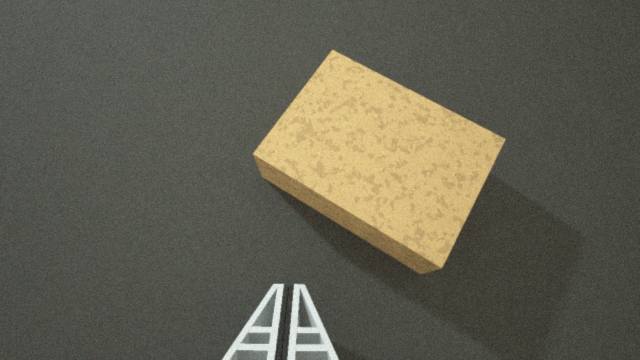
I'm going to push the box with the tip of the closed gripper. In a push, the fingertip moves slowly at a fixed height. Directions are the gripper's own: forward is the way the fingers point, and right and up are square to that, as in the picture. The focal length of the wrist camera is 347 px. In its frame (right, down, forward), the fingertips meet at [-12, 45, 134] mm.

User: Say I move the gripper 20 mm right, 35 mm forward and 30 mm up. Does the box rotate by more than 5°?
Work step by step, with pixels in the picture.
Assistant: The push goes from [289, 296] to [341, 184].
In the picture, it goes mostly up.
The center of mass is at [375, 159].
The push's line passes left of the center of mass.
Pushing up, left of the center of mass, turns it clockwise.
Answer: Yes
